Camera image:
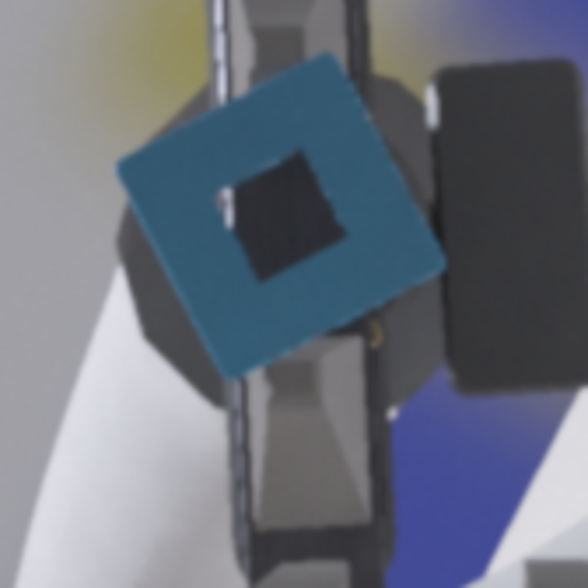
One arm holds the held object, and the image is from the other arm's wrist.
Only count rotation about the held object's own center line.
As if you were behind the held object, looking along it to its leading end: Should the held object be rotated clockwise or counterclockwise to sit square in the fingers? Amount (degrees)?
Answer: 25 degrees counterclockwise
